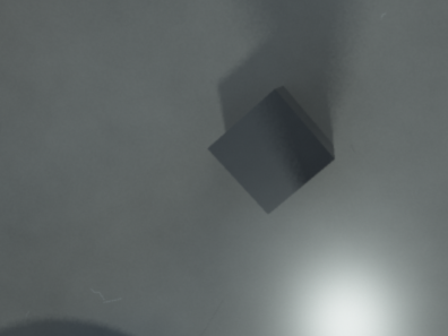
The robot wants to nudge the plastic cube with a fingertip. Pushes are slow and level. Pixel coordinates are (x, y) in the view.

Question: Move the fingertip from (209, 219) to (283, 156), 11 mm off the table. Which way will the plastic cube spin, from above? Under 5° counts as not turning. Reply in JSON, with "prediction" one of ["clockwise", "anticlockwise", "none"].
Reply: {"prediction": "anticlockwise"}
